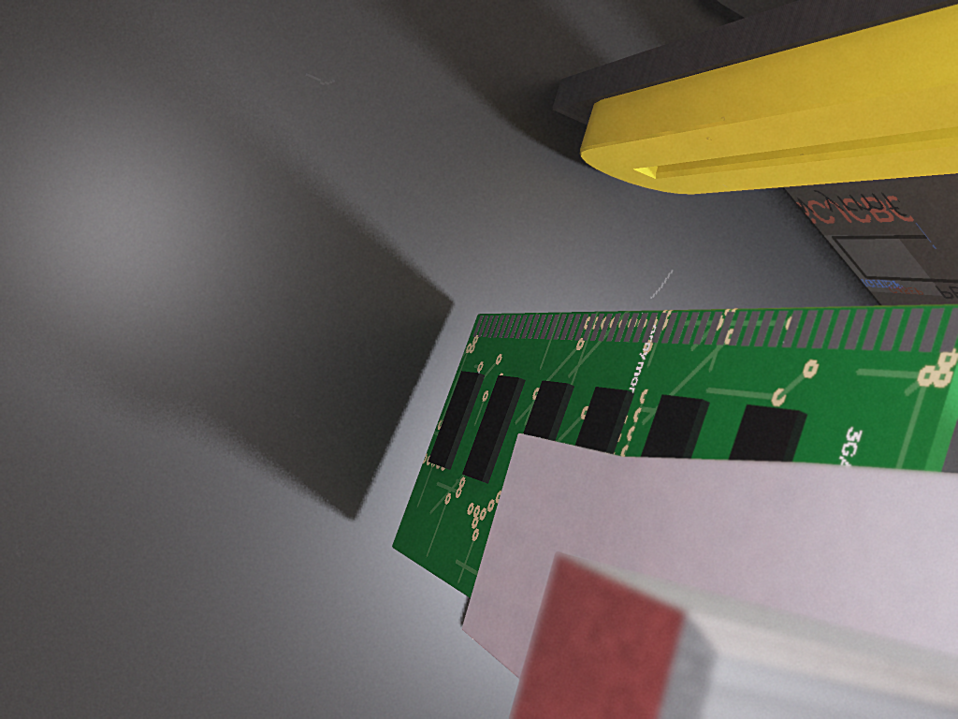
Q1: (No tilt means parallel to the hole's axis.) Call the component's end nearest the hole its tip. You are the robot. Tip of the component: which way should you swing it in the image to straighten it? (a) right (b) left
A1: b
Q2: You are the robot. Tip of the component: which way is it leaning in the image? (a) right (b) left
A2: a
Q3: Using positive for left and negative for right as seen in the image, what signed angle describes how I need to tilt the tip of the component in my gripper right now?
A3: 2°
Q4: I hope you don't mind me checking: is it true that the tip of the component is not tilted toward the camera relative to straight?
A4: Yes
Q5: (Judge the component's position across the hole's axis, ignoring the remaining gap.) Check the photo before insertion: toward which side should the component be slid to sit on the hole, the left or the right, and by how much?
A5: The right, 19.1 mm
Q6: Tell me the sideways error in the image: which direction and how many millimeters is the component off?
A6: Left, 19.1 mm
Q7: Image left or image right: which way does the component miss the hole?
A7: Image left
